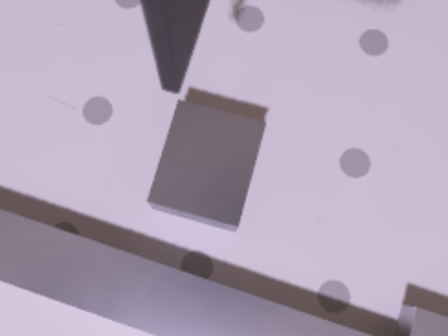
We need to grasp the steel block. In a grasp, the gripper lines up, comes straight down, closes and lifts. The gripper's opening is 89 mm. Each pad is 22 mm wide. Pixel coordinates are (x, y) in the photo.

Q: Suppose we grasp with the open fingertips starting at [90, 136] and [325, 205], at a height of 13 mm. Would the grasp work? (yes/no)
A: yes
